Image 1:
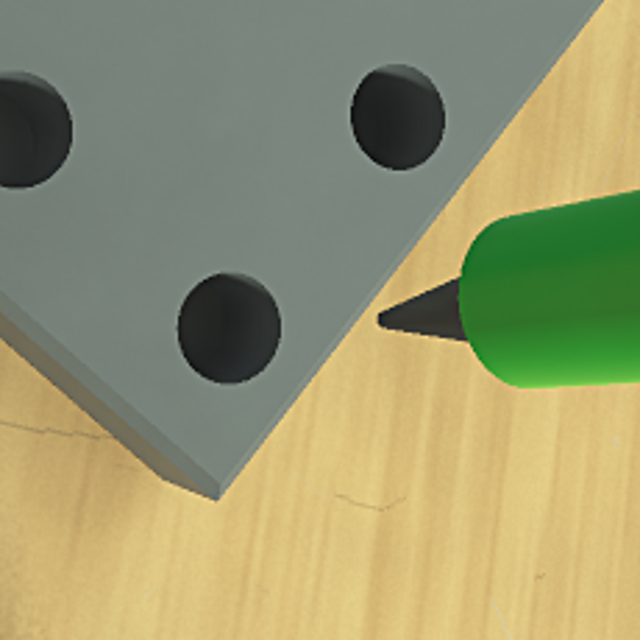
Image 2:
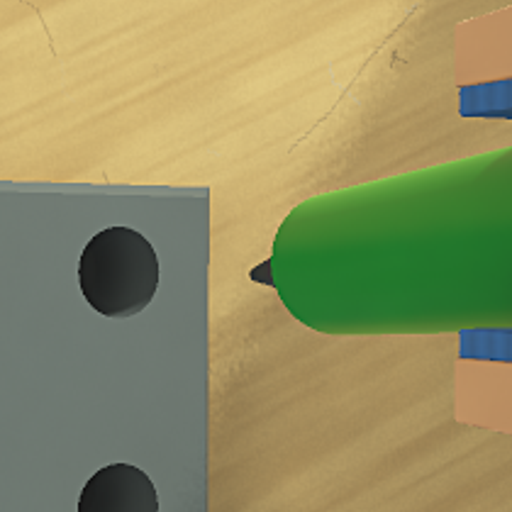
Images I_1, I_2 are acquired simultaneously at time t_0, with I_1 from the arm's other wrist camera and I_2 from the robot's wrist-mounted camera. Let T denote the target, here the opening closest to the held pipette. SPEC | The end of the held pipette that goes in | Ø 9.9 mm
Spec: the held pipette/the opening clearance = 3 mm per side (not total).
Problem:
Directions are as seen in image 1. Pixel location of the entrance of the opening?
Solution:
(229, 328)

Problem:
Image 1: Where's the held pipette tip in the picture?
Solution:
(383, 319)

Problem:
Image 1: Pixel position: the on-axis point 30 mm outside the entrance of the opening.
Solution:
(318, 336)

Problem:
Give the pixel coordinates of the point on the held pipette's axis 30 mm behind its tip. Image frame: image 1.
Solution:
(569, 295)

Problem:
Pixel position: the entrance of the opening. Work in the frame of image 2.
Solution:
(119, 272)

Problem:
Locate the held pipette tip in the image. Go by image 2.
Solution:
(255, 274)

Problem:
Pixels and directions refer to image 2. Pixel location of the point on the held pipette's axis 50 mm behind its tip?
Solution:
(464, 246)

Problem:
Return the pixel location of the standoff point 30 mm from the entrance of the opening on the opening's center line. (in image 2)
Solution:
(218, 273)

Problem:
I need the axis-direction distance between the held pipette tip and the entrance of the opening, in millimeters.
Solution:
43.9 mm

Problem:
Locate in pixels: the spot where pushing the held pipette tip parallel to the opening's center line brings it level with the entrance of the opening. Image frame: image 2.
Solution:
(103, 273)

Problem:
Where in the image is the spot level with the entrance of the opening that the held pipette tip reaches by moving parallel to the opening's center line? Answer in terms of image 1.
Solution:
(242, 311)

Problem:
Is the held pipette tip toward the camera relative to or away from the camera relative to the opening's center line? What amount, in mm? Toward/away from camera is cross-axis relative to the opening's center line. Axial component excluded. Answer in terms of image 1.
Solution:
away, 1.7 mm

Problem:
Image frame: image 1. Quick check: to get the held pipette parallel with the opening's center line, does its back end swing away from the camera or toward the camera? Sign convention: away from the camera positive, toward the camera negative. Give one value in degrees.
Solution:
-9

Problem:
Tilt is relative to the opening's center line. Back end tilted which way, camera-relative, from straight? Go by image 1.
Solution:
Away from the camera.

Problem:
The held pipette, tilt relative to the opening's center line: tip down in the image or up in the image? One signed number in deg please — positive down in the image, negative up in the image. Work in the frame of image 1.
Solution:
7

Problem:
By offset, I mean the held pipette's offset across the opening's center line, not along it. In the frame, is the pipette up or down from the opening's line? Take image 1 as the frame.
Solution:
It's up from the line in the frame.

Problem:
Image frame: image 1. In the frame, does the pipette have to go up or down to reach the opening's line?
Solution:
It has to go down in the frame.

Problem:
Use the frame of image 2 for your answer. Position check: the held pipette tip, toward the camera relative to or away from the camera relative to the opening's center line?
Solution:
toward

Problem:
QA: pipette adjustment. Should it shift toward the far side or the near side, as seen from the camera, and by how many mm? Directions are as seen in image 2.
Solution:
Far side, 3.1 mm

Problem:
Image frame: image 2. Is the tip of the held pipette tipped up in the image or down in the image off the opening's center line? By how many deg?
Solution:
down, 4 degrees
